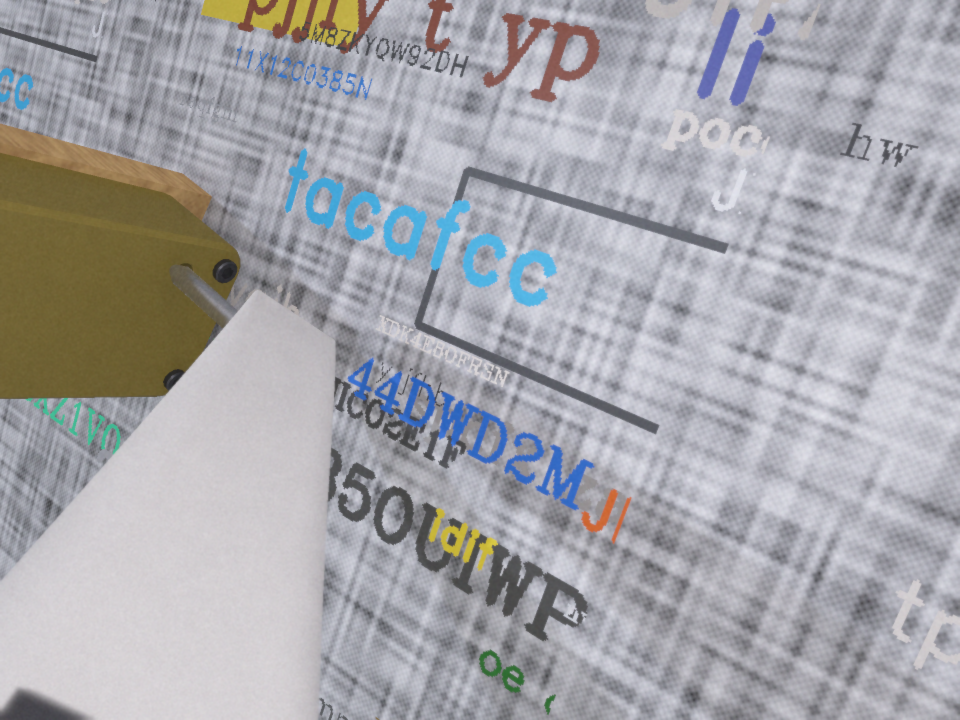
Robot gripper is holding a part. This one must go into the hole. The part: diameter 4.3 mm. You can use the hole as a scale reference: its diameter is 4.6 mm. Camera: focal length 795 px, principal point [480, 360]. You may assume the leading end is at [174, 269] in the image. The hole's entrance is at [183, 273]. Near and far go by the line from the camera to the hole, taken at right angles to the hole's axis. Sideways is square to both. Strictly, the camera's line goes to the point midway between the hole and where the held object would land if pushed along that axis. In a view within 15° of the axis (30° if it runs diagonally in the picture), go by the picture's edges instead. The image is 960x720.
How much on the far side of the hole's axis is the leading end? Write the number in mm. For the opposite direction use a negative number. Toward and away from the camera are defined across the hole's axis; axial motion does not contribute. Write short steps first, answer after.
Leading end at [174, 269], hole at [183, 273]
Gap along the axis ≈ 1.4 mm
Pushed straight in, it lands at [170, 266]
Its miss has a component of 14.6 px nearer to the camera
Scale that way ≈ 3.81 px/mm
Offset = 14.6 / 3.81 = 3.8 mm
Final answer: -3.8
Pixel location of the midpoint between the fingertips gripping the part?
[273, 346]
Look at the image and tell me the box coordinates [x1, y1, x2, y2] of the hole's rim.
[172, 263, 193, 283]
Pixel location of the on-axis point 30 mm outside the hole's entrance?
[271, 352]
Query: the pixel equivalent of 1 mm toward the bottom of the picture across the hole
5.0
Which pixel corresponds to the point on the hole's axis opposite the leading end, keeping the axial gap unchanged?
[187, 277]
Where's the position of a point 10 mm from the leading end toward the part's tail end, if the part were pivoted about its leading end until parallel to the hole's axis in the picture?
[202, 294]
